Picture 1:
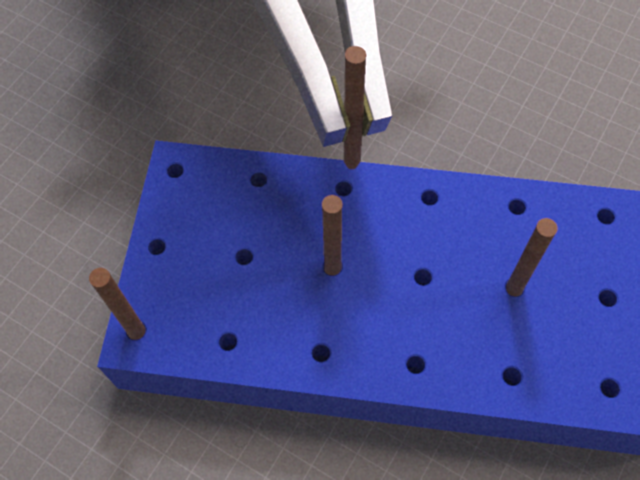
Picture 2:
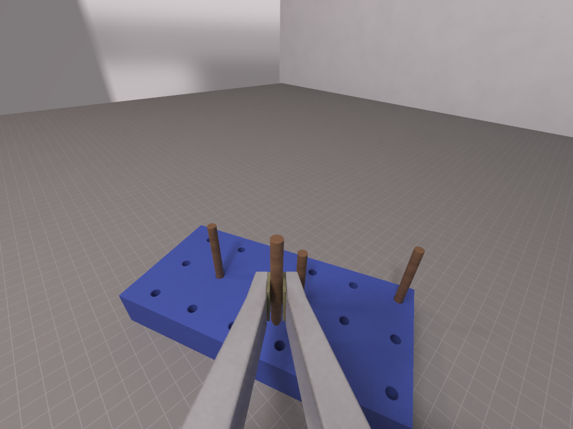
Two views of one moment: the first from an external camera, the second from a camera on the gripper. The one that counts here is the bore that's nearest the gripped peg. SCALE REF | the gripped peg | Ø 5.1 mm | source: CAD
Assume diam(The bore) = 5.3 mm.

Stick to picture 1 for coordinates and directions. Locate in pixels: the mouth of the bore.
[343, 188]
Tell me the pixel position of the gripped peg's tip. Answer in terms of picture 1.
[351, 164]
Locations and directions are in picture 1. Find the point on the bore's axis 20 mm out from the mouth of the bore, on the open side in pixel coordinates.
[344, 154]
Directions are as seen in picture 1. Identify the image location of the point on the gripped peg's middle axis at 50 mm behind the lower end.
[355, 55]
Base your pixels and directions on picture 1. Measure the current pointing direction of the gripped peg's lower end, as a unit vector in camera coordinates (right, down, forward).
[0.02, 0.42, 0.91]
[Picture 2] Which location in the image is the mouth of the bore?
[279, 345]
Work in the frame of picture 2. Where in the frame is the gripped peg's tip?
[276, 322]
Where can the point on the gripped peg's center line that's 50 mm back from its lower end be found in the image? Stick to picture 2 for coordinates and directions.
[276, 240]
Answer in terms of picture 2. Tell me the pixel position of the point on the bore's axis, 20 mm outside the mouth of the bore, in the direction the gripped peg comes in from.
[280, 321]
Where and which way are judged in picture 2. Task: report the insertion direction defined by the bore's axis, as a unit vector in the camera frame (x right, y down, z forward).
[-0.03, 0.82, 0.57]
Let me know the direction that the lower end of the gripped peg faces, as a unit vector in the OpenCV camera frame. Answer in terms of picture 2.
[-0.03, 0.83, 0.56]
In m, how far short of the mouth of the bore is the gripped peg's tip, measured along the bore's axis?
0.0163 m
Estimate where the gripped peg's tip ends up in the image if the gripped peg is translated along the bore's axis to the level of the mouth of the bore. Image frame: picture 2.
[276, 341]
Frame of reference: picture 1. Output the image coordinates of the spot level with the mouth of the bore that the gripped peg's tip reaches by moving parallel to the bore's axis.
[350, 191]
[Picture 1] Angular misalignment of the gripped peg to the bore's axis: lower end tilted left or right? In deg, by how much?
0.0°
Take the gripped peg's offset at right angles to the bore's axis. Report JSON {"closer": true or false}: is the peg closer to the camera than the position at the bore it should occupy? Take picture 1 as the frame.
{"closer": true}
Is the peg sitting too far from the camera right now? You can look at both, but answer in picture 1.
No
